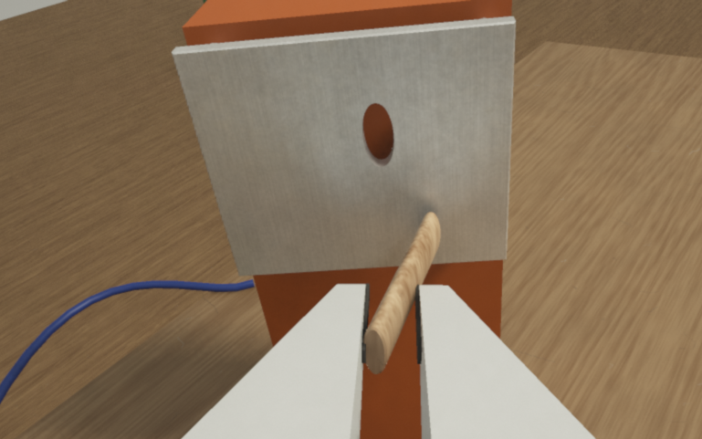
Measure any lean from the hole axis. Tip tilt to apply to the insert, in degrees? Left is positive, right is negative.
+18°

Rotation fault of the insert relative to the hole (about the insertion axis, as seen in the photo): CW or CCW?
CW

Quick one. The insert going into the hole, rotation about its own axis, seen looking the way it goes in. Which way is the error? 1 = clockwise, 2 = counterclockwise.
1

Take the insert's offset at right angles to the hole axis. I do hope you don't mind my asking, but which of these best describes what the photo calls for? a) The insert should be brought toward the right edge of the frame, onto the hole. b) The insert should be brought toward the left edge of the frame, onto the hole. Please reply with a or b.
b

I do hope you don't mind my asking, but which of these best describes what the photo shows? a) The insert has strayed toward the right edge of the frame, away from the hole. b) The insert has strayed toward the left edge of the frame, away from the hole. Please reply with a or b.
a

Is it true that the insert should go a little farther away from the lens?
No

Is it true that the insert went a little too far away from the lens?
Yes
